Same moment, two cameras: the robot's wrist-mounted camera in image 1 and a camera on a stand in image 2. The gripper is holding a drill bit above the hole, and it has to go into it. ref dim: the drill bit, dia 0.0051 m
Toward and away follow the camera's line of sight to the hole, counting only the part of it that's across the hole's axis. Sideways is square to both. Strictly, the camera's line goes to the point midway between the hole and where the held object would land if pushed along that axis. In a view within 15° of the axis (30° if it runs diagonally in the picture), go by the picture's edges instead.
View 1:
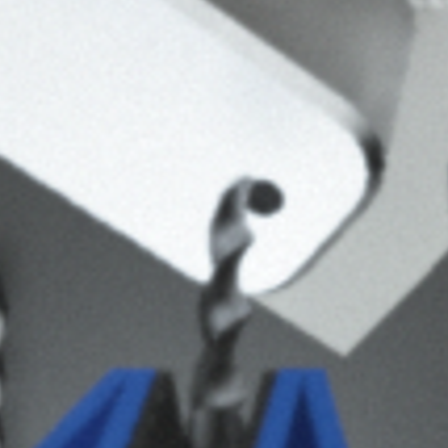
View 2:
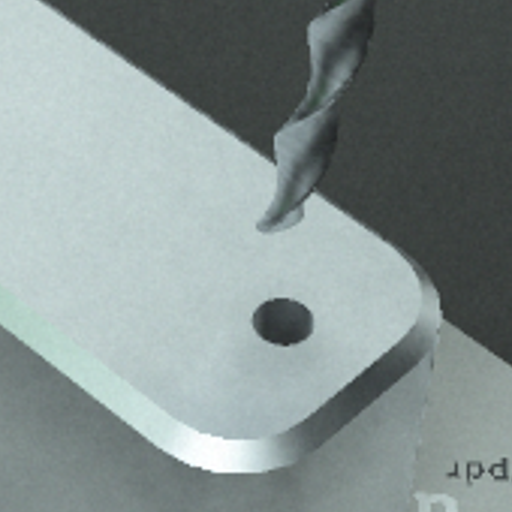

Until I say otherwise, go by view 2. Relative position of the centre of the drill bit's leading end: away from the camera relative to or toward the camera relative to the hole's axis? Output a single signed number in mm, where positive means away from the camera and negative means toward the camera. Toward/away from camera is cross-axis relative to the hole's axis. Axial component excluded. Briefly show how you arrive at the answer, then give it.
View 2: leading end at (280, 220), hole at (283, 321)
View 1: leading end at (236, 188), hole at (262, 197)
Let g be the gap along the axis, d the offset away from view 2's camera, and s the offset to the right in view 2
s ≈ -1.2 mm
In view 2 it looks 8.5 mm out along the axis: 0.66 g + 0.75 d = 8.5
In view 1 it looks 0.0 mm out along the axis: 0.56 g - 0.78 d - 0.27 s = 0.0
Solving: g = 6.8 mm, d = 5.3 mm
So: 5.3
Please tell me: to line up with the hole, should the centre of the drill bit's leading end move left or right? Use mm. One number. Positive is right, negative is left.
1.2
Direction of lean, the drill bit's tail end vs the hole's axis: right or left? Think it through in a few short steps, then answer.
Leading end at (280, 220)
20 mm back along its center line: (333, 53)
If it were straight, that would be at (298, 46)
The difference has a component of 36.0 px right
At about 12.65 px/mm, that's 36.0 / 12.65 = 2.8 mm
Its tail end leans asin(2.8 / 20) = 8° that way, so its leading end points left
So: right
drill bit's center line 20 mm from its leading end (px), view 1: (226, 298)
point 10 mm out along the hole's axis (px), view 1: (245, 247)
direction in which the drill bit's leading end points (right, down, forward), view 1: [-0.14, -0.60, 0.79]
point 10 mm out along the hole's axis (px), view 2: (292, 241)
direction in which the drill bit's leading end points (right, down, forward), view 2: [-0.25, 0.69, 0.68]
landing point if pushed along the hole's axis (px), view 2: (274, 274)
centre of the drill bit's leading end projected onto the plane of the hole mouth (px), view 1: (247, 156)
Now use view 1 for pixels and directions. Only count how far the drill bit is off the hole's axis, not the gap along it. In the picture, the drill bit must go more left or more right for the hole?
More right
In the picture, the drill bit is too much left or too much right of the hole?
Too much left
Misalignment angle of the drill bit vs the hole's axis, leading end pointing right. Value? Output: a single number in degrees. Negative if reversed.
-8
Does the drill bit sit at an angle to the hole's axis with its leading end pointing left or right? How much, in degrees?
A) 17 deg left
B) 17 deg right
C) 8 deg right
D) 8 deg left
D
